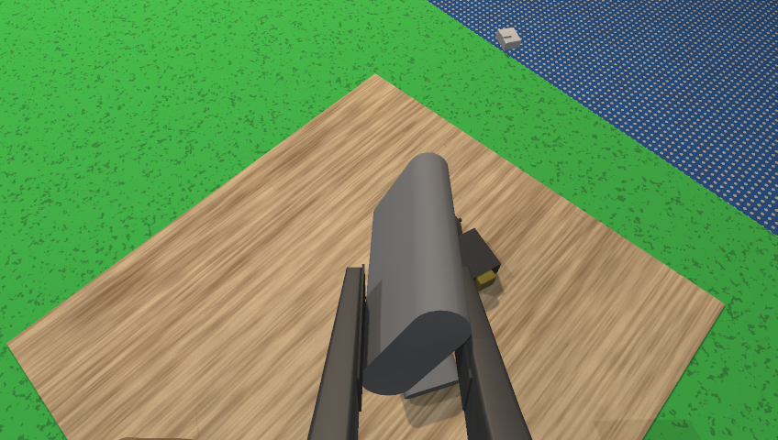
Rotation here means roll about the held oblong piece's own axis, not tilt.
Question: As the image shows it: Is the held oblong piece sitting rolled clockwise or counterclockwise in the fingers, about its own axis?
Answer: Clockwise
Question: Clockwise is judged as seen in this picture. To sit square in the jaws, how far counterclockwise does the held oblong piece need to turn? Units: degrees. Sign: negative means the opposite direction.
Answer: +31
